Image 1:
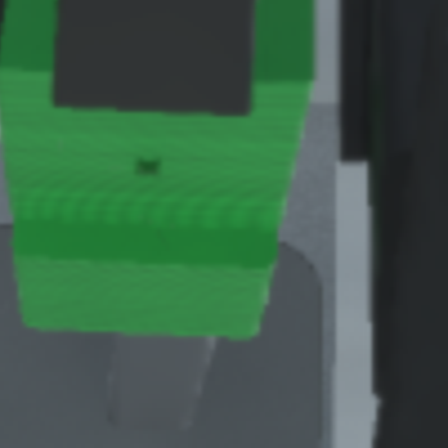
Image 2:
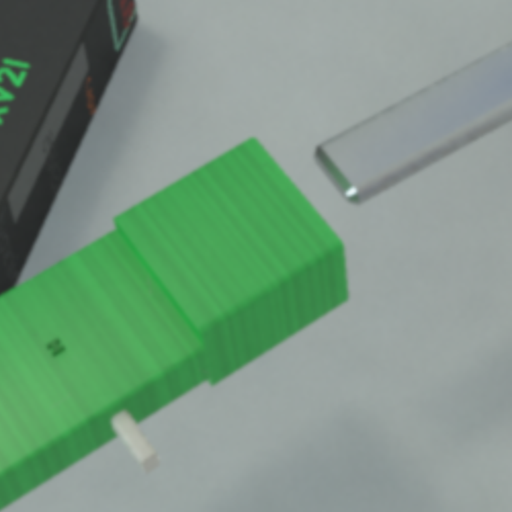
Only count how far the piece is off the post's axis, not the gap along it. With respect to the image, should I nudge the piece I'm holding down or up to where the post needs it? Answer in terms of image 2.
up

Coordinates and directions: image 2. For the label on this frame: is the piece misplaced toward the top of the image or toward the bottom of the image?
Bottom

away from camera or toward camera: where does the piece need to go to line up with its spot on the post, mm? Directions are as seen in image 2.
away from camera, 3 mm

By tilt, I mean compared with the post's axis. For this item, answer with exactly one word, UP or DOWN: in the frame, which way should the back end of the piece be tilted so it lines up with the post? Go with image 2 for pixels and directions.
UP

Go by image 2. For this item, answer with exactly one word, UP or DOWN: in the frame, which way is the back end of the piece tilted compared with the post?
DOWN
